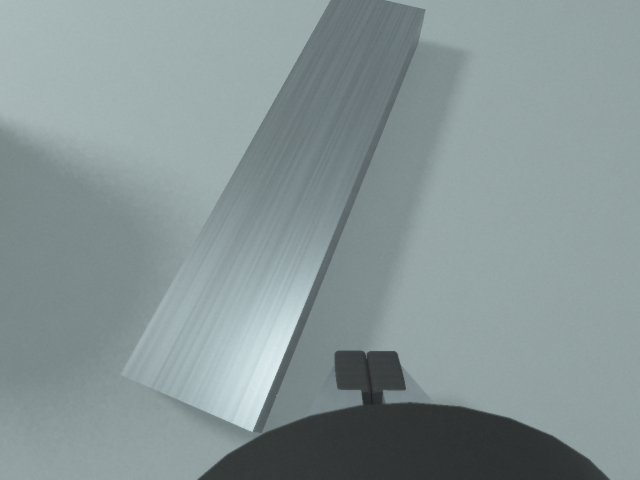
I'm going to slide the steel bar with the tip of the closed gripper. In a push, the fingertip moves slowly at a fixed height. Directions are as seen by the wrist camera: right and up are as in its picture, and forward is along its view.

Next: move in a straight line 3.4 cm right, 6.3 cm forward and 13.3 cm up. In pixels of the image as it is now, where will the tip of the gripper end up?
(428, 14)

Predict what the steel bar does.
It slides along with almost no turn.

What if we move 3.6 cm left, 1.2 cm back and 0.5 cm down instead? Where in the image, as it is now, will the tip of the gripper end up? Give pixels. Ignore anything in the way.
(225, 407)

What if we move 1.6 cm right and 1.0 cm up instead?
(424, 336)

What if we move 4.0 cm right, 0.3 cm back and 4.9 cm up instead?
(517, 193)
